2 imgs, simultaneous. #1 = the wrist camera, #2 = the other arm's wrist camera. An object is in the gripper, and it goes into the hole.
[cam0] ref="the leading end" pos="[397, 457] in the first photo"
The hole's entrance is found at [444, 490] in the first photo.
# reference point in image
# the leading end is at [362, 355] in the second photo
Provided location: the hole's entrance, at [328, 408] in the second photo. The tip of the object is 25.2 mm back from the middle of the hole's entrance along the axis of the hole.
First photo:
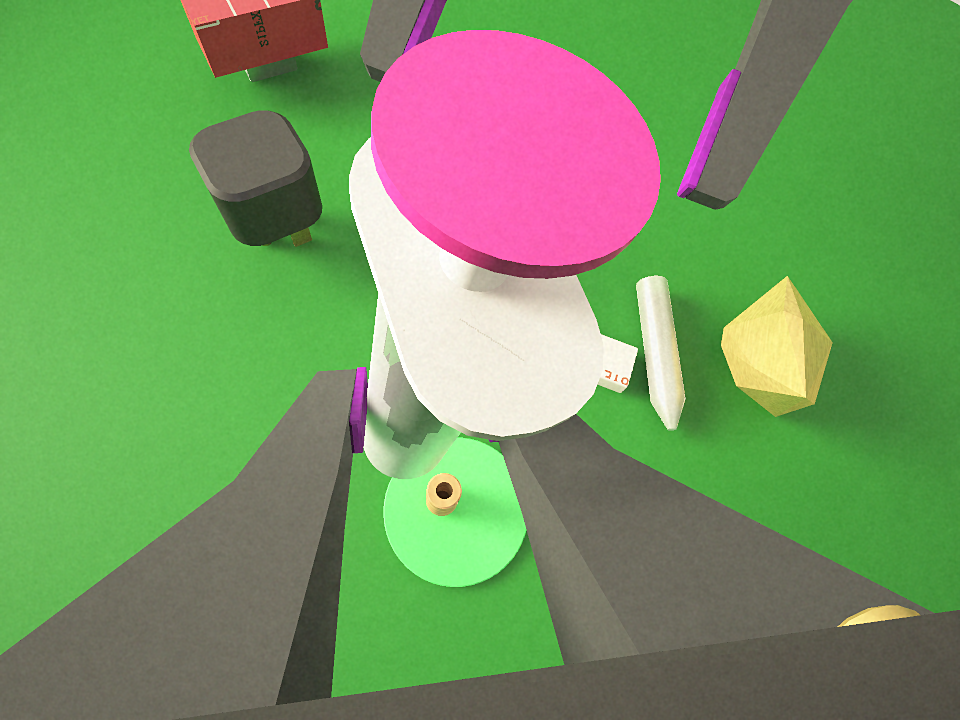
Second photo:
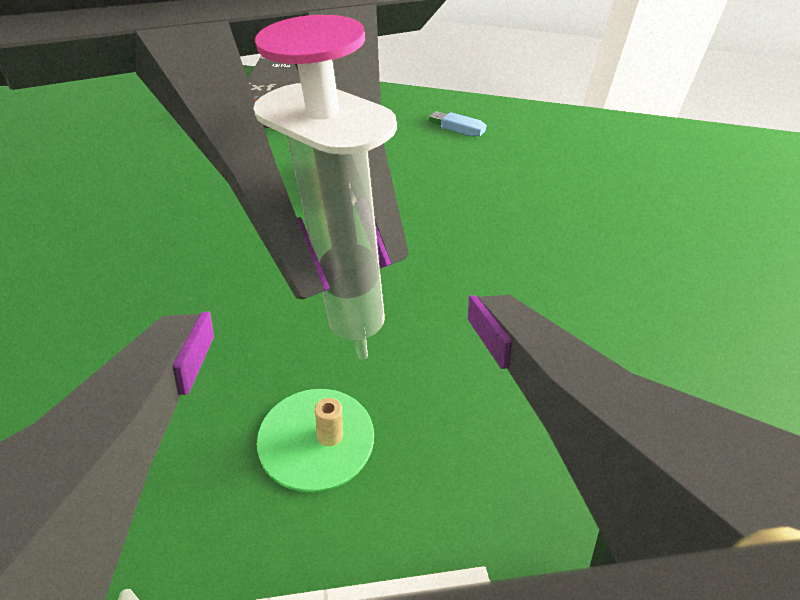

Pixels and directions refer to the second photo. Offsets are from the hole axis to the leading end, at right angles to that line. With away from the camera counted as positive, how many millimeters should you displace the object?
-2 mm
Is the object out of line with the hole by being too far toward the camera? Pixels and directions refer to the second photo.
No
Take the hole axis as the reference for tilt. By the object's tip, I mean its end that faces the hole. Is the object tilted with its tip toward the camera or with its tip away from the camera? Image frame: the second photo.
It's tilted 3.3° with its tip away from the camera.
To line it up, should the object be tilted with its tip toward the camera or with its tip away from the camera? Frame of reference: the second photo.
Tilt it 3.3° with its tip toward the camera.
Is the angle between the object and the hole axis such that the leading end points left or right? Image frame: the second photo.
right
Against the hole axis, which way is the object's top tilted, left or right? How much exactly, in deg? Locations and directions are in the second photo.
left, 6.2°
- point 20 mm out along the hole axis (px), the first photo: [447, 477]
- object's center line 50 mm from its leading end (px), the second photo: [342, 233]
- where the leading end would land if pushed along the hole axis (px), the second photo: [362, 402]
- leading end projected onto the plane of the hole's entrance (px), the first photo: [401, 477]
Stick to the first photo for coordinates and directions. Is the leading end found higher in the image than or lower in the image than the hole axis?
higher
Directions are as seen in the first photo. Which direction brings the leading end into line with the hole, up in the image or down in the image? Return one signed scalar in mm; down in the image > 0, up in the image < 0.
3
